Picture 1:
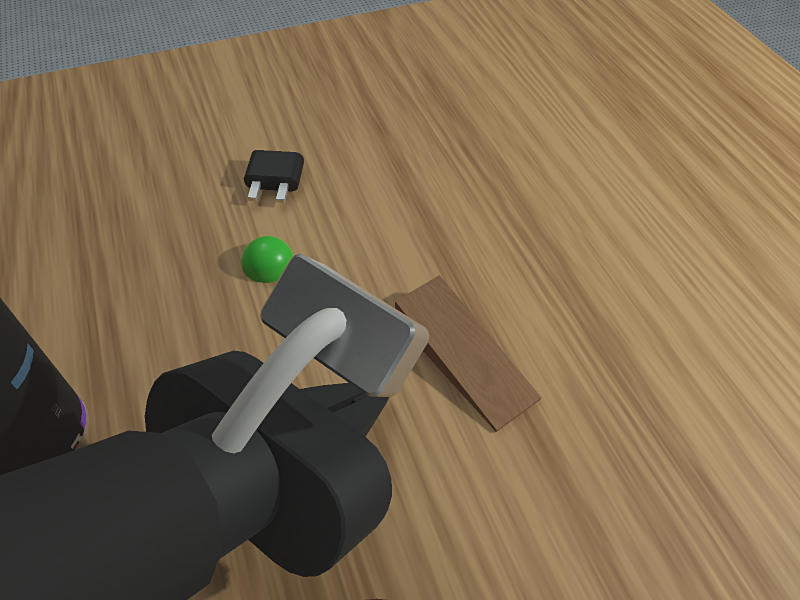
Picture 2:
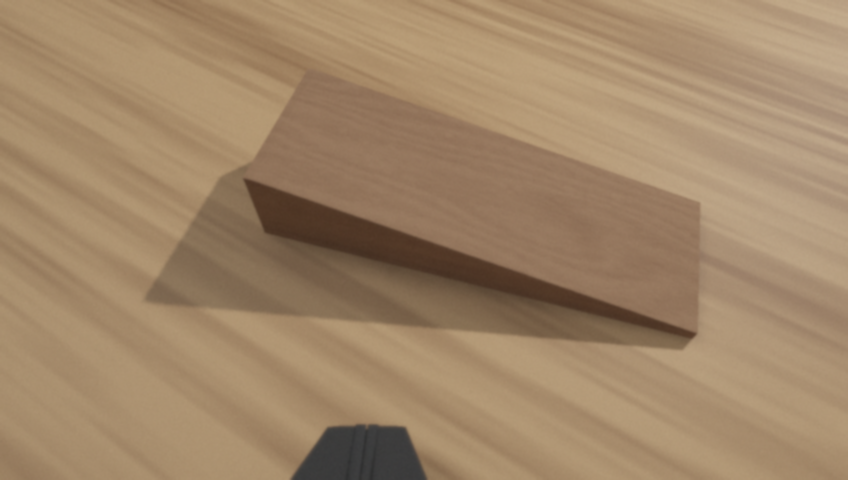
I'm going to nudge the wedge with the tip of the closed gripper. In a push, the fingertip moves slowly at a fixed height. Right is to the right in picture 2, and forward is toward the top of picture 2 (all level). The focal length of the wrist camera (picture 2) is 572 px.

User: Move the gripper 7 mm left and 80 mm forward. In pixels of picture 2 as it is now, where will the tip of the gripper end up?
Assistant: (358, 129)

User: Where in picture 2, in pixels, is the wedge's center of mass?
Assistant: (434, 191)

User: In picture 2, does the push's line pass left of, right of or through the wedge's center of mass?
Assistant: Left of it

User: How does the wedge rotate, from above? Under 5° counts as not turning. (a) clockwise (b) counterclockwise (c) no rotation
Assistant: a

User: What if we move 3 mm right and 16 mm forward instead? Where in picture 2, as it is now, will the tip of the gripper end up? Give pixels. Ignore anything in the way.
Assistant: (388, 357)
